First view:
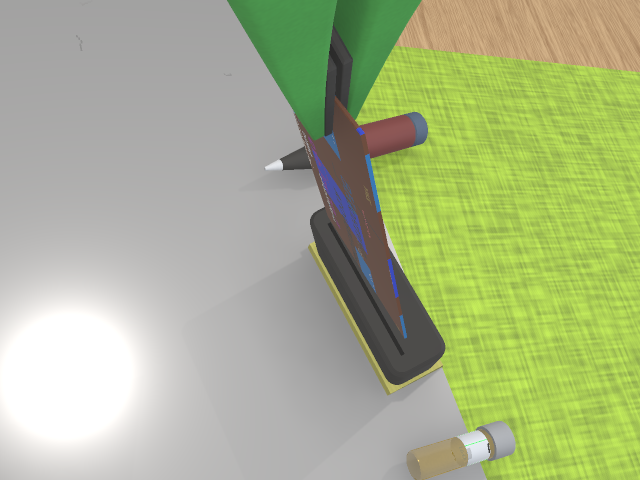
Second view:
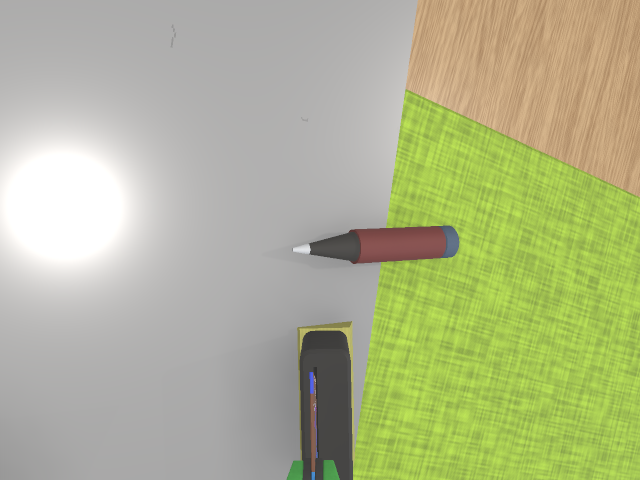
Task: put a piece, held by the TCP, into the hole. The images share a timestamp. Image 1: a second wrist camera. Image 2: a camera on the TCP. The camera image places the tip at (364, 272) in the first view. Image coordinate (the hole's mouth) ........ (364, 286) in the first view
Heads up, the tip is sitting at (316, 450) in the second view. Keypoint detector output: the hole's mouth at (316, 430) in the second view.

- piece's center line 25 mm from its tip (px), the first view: (351, 227)
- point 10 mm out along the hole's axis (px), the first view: (364, 279)
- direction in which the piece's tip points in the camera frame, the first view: [0.21, 0.56, 0.80]
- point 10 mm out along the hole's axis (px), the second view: (316, 440)
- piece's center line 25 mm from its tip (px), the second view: (315, 457)
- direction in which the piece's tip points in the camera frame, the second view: [0.00, 0.25, 0.97]
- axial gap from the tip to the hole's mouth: 19.8 mm
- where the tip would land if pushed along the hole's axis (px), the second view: (316, 430)
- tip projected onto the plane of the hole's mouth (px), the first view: (364, 286)

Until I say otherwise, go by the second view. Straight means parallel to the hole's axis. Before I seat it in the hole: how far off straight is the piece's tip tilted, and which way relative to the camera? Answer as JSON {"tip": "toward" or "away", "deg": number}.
{"tip": "away", "deg": 18}

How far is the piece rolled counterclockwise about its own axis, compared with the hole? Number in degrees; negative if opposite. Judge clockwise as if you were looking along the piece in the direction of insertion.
0

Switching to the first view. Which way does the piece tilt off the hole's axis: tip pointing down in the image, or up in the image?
down

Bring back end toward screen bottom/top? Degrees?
Toward screen bottom, 16°
